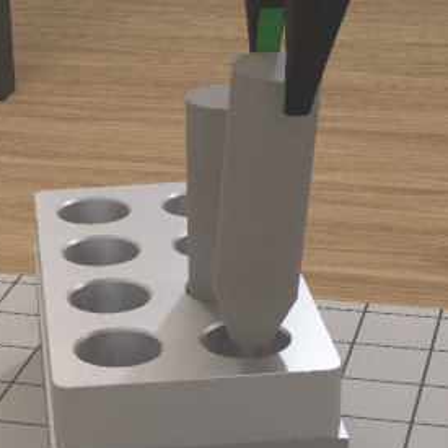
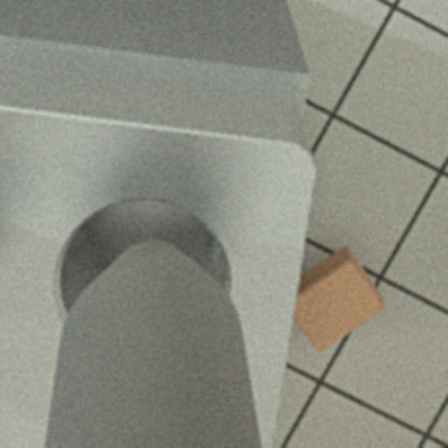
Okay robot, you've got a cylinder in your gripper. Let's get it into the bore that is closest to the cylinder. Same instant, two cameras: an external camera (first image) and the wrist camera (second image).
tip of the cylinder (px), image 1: (250, 337)
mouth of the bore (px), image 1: (245, 338)
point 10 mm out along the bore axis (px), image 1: (245, 313)
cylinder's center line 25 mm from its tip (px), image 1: (256, 275)
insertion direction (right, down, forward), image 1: [0.04, 0.89, 0.46]
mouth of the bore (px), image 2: (142, 284)
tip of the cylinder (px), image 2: (151, 279)
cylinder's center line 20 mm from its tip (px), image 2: (152, 356)
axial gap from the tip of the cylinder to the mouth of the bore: 0.8 mm
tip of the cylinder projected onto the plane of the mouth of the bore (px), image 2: (151, 276)
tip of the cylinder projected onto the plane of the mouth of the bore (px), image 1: (250, 339)

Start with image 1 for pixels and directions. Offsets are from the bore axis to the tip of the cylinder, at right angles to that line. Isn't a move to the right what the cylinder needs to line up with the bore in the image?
No

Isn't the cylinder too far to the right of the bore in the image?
Yes

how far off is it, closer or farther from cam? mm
closer, 1.2 mm

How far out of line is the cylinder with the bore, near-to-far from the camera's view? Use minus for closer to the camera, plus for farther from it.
-1.2 mm

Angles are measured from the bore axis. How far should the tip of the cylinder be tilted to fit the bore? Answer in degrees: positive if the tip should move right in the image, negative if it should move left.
+5°

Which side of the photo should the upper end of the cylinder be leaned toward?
The left.

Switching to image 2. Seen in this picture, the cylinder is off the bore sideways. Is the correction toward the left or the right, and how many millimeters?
Toward the left, 1.6 mm
